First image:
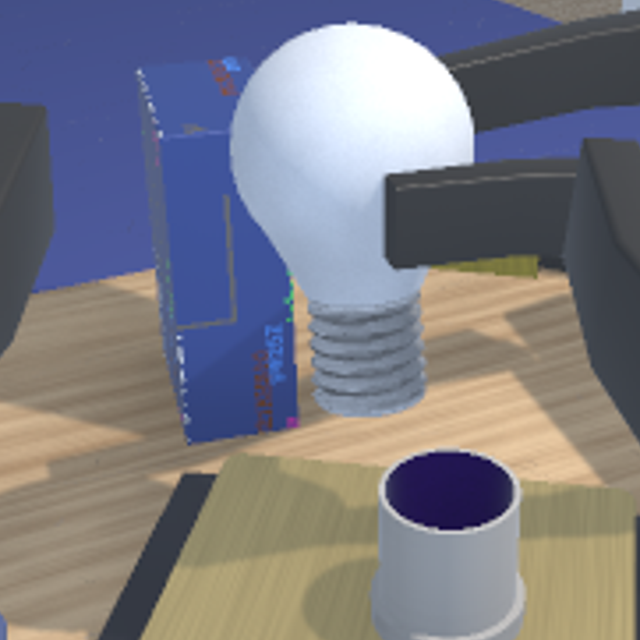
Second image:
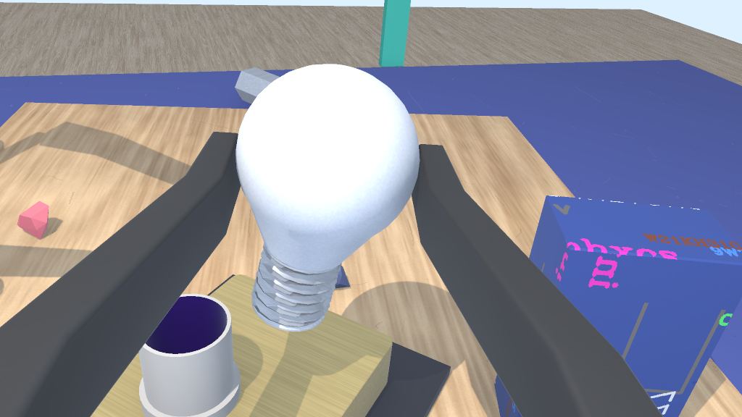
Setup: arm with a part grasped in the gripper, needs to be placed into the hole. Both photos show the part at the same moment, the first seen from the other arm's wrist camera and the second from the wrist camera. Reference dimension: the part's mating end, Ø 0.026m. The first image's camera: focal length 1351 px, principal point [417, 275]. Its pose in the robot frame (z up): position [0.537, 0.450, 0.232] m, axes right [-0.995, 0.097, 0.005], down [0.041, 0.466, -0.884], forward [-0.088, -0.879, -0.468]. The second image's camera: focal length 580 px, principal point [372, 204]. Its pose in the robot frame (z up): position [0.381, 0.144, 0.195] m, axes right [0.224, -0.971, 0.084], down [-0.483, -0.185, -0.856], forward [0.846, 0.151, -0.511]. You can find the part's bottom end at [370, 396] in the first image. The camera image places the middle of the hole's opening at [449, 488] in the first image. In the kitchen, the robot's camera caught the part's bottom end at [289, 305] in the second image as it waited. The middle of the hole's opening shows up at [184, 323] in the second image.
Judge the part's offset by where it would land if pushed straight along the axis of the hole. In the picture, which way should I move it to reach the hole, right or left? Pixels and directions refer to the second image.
left
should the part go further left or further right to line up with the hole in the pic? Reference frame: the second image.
further left
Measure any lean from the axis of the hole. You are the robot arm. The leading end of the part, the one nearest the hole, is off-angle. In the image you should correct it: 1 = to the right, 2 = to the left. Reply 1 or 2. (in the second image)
1
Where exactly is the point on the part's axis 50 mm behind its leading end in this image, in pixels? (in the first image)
[355, 180]
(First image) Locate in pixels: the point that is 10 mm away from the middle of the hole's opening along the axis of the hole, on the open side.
[450, 449]
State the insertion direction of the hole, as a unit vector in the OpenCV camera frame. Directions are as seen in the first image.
[0.00, 0.88, 0.47]
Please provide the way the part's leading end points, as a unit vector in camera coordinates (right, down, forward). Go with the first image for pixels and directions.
[0.06, 0.95, 0.30]
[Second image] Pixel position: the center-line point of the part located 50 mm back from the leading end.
[323, 178]
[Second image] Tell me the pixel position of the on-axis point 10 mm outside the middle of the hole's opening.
[181, 299]
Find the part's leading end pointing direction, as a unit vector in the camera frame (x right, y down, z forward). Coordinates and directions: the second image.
[-0.27, 0.83, 0.49]
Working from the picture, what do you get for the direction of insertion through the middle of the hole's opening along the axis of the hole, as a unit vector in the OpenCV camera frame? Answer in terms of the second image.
[-0.08, 0.86, 0.51]
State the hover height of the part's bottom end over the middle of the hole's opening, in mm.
3.9 mm
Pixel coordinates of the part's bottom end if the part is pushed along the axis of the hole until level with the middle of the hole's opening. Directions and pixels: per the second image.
[288, 314]
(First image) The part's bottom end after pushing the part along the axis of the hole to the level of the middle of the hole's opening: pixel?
[371, 411]
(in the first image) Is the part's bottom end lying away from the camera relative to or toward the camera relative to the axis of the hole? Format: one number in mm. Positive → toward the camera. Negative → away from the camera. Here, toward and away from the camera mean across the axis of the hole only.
-29.0
